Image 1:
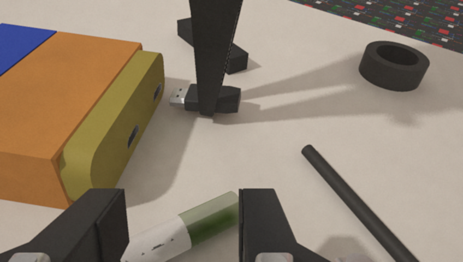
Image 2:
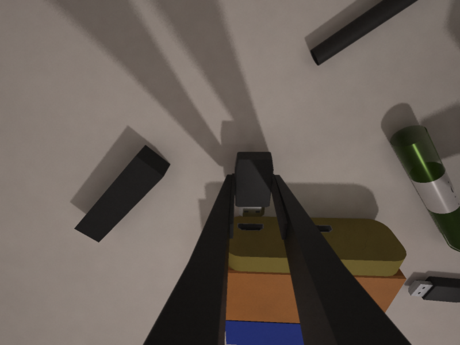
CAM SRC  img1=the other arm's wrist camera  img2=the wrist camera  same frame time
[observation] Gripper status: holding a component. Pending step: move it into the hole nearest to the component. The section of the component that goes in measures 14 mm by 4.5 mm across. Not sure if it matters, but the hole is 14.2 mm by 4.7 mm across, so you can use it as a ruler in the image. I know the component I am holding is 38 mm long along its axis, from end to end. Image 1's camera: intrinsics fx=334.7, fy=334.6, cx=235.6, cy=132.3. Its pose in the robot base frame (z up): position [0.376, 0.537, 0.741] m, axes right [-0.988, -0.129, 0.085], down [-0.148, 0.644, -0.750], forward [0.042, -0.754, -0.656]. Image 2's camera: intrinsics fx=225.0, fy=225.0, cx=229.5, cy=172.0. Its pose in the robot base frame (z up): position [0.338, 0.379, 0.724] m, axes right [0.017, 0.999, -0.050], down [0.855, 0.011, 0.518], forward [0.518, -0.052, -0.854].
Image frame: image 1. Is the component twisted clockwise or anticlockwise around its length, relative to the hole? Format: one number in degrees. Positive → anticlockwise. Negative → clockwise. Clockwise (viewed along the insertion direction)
1

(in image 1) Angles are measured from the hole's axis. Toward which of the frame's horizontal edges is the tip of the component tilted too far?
Toward the bottom edge

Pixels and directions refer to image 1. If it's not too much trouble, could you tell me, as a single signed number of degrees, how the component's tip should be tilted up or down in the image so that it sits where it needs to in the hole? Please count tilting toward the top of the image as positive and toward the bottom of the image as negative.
+4°

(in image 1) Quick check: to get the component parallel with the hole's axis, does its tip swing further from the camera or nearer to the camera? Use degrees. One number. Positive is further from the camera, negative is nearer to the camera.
-3

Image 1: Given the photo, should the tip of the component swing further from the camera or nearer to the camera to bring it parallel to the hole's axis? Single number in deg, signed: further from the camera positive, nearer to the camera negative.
-3
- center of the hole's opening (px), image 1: (157, 91)
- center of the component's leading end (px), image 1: (172, 95)
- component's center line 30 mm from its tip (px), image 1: (224, 99)
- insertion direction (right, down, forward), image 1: [-0.99, -0.15, 0.04]
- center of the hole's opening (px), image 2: (250, 226)
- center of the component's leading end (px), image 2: (251, 214)
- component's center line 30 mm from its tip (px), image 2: (253, 170)
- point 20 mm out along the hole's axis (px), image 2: (251, 199)
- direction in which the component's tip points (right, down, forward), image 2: [0.02, 0.80, 0.59]
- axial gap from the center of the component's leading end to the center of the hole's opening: 9 mm
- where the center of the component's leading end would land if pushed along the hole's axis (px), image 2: (250, 225)
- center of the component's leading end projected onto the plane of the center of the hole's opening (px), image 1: (157, 93)

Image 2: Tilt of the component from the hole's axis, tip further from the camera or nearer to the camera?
further
